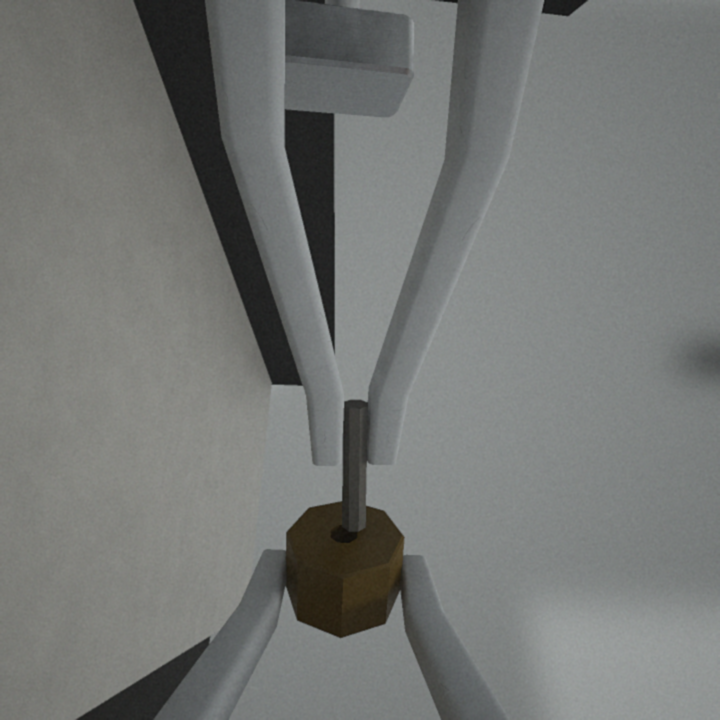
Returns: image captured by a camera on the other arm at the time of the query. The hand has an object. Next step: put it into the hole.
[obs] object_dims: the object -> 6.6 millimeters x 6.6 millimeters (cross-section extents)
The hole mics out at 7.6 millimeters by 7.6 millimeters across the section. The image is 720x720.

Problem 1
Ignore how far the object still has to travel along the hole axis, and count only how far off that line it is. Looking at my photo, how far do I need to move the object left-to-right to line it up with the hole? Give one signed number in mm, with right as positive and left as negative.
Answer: -2.7 mm

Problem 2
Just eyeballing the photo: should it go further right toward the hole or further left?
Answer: It should go further left.

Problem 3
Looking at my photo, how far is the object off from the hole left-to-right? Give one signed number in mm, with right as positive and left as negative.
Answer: +2.7 mm

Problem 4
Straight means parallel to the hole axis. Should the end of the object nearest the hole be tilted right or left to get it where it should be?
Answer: left

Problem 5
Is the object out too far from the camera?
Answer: Yes

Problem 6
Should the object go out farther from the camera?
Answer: No

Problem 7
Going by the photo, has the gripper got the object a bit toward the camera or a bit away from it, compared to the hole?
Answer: A bit away from the camera, 2.5 mm.
